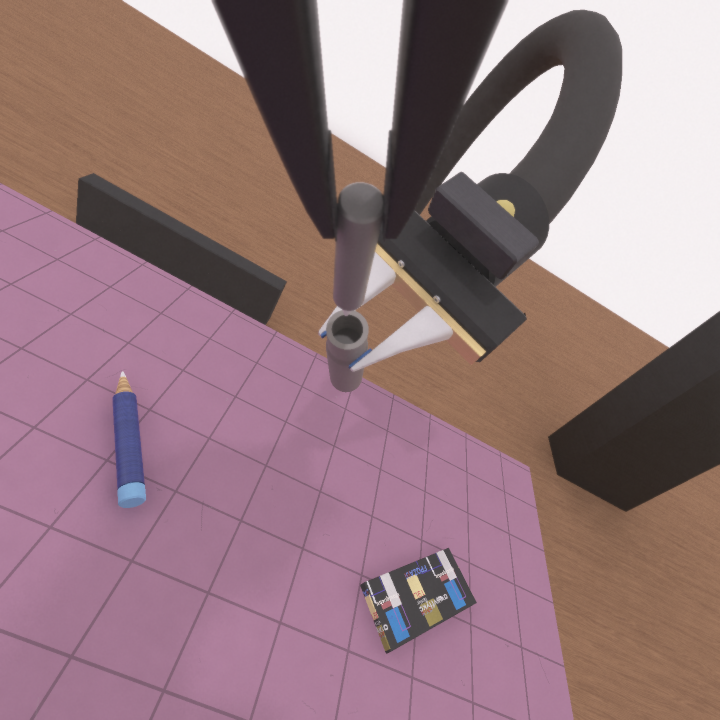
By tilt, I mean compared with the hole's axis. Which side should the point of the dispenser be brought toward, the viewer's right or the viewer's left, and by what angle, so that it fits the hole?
The viewer's right, 2.6°
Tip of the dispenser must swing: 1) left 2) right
2
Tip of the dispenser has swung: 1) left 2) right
1
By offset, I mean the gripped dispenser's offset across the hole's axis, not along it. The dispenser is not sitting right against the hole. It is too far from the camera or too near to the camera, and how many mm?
Too far from the camera, by 4.8 mm.
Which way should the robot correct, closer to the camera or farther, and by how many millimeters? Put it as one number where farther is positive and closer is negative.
-4.8 mm
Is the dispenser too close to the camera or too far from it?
Too far
